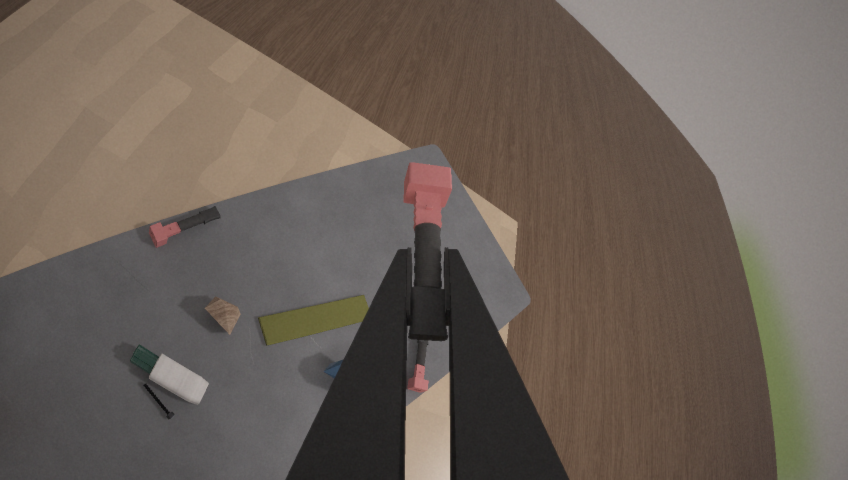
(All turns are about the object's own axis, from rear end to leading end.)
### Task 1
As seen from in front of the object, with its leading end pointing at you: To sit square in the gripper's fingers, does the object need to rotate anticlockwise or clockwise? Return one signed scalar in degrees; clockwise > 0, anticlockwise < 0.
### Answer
12

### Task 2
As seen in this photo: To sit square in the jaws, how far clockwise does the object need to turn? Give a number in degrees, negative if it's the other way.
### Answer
-12

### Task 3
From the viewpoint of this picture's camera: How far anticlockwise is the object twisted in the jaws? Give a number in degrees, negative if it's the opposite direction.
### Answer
-12
